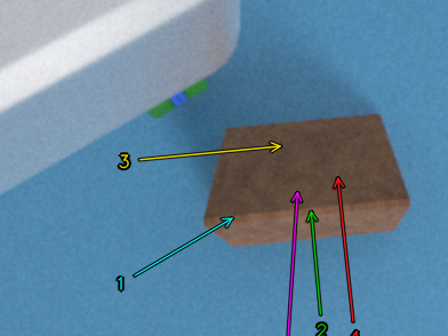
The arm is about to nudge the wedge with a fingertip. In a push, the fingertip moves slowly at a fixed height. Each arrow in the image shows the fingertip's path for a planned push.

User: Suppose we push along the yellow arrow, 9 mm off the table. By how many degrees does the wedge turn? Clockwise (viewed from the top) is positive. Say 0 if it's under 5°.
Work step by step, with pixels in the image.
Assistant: The push goes from [139, 159] to [280, 146].
In the image, it goes mostly right.
The center of mass is at [308, 186]. Projected to the push's height, it's at [309, 191].
The push's line passes above the center of mass.
Pushing right, above the center of mass, turns it clockwise.
Answer: 33
